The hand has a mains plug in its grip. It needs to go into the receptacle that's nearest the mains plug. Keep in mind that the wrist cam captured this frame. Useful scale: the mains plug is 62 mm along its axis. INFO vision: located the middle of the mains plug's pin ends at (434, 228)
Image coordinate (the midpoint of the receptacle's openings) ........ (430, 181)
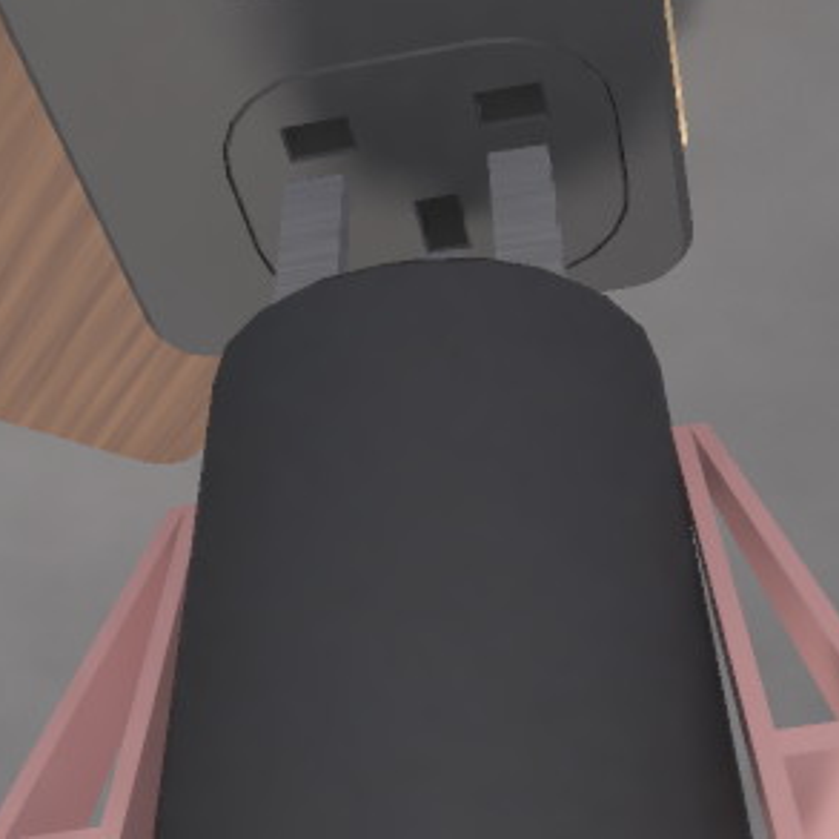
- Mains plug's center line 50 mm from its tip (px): (452, 780)
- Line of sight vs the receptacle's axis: 48 degrees
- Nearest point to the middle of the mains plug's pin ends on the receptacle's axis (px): (433, 226)
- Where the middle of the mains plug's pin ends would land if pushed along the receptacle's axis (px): (431, 182)
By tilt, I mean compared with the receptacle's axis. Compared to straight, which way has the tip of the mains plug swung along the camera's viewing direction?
Toward the camera
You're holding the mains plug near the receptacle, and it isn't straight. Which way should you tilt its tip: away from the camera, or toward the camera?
away
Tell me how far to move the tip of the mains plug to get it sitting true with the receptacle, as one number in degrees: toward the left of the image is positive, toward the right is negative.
2°
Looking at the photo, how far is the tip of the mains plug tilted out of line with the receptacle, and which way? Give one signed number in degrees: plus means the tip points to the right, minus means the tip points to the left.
2°
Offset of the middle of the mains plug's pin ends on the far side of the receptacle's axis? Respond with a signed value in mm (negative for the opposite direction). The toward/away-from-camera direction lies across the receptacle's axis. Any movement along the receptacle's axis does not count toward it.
0
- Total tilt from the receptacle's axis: 3 degrees
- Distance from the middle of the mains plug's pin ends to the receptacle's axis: 0 mm
